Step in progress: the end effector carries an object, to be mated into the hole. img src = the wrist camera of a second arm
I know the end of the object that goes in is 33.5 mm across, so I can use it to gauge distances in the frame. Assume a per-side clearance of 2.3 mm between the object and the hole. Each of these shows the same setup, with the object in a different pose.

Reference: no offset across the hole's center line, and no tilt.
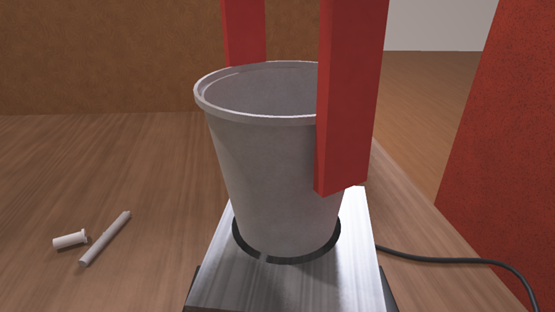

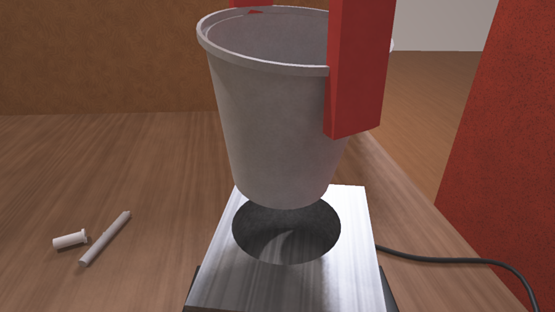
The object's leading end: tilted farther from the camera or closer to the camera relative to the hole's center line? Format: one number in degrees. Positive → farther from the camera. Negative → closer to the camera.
8

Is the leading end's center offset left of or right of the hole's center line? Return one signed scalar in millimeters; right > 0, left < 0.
-1.5
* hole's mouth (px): [286, 221]
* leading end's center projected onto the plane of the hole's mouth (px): [282, 209]
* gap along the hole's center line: 15.6 mm

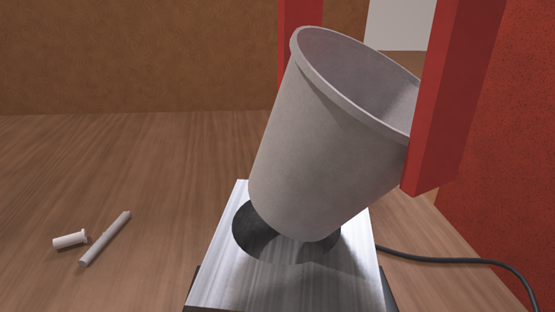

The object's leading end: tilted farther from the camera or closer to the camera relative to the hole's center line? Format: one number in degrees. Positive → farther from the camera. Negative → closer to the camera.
10

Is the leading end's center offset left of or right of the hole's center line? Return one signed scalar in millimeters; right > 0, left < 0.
2.5
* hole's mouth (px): [286, 221]
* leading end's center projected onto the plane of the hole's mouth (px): [293, 219]
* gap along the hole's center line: 9.2 mm

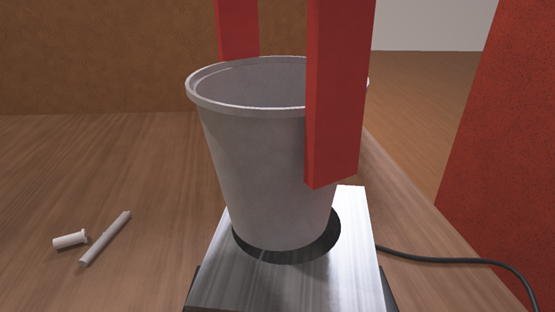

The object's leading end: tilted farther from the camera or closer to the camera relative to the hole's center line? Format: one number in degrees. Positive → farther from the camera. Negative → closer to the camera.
0

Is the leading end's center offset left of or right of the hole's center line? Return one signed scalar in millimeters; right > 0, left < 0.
-2.3
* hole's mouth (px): [286, 221]
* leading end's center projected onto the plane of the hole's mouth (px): [279, 219]
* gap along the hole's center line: 2.2 mm

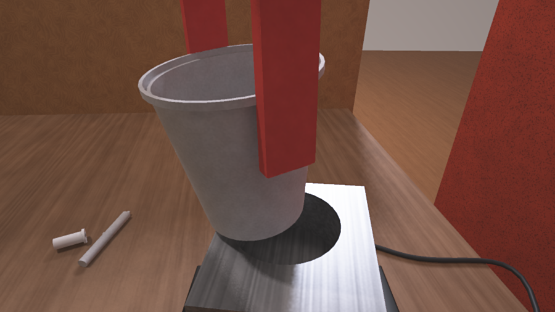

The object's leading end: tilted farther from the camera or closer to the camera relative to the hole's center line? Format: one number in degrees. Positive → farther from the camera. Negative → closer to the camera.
2

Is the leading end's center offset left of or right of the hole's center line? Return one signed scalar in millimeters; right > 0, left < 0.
-10.4
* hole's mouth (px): [286, 221]
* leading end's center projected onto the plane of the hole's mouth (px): [256, 216]
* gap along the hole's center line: 5.4 mm

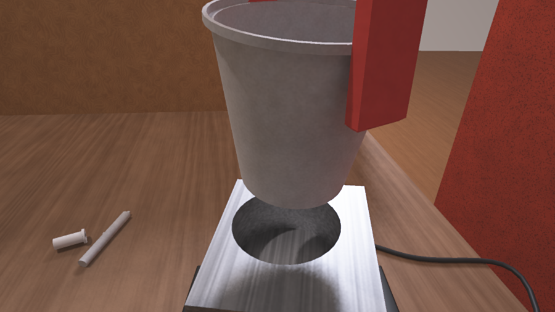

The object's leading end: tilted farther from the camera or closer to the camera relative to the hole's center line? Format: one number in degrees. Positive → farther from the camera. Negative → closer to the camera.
6

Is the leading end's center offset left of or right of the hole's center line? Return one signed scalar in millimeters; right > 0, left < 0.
2.2
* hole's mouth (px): [286, 221]
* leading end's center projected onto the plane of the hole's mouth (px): [292, 219]
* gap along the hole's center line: 19.9 mm

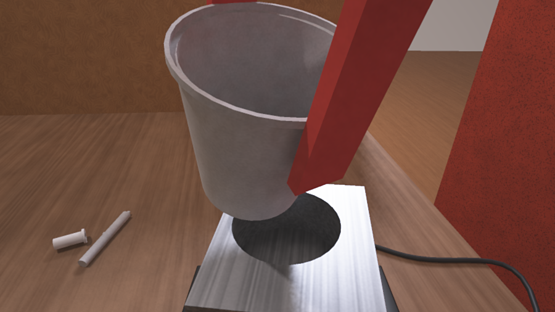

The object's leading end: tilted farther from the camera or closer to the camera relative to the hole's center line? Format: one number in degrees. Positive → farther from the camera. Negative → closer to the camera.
19

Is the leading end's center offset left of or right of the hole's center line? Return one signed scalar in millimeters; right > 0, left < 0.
-11.4
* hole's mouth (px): [286, 221]
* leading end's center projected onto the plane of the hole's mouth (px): [253, 212]
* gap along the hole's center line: 15.4 mm

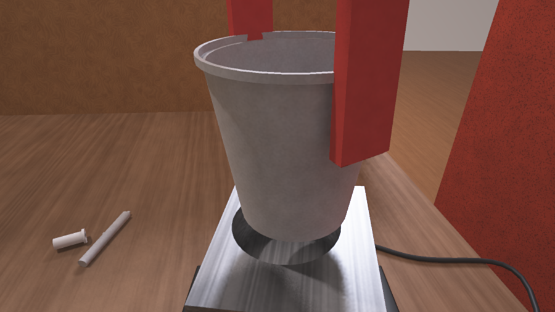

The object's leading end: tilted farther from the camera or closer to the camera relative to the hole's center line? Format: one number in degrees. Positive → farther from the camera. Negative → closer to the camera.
0

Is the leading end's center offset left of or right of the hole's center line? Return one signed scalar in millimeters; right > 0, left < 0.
2.7
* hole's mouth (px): [286, 221]
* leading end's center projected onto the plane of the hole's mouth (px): [294, 231]
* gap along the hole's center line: 11.4 mm
